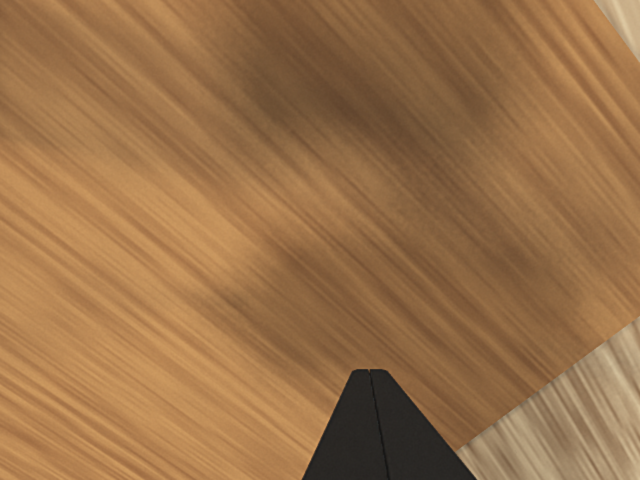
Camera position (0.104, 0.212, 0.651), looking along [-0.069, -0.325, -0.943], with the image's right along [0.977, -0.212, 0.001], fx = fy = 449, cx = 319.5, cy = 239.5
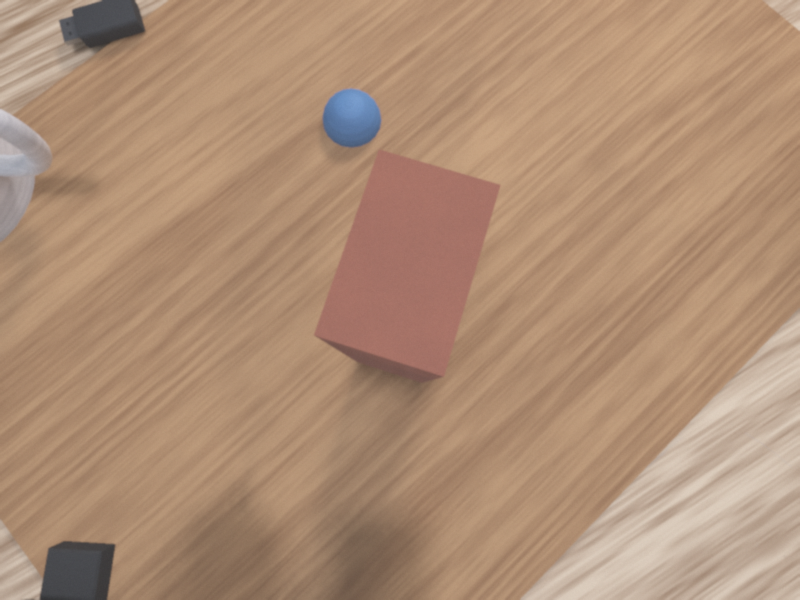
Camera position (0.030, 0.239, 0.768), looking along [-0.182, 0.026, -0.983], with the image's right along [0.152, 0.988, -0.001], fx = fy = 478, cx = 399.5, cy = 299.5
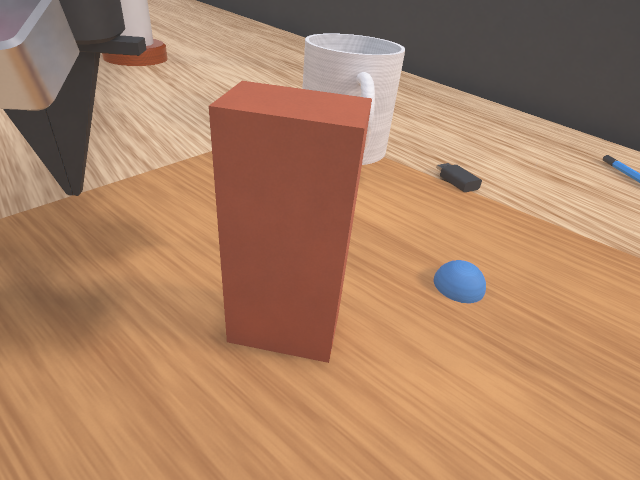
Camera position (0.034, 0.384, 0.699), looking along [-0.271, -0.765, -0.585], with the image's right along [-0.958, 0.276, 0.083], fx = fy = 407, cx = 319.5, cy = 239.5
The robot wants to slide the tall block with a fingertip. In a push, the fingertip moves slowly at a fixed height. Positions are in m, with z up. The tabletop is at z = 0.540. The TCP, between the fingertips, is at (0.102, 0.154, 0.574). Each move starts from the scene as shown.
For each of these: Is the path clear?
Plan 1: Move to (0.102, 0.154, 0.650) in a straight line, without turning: Yes.
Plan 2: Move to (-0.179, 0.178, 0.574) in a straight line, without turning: No.
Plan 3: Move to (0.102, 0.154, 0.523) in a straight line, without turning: No.
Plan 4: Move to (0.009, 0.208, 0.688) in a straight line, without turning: Yes.
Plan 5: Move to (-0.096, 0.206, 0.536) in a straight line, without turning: No.
